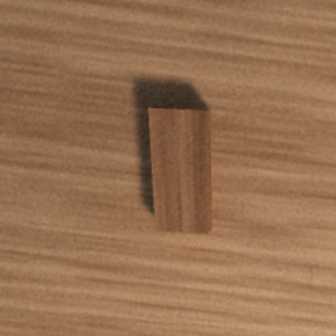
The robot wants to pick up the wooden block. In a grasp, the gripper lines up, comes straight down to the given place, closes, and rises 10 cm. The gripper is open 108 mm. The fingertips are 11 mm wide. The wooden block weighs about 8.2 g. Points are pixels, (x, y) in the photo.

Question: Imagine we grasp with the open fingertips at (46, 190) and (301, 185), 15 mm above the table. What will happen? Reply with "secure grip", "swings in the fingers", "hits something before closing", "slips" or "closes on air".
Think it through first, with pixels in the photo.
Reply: Way in: clear.
Between the pads: nothing. They close 3 mm short of it.
Answer: closes on air
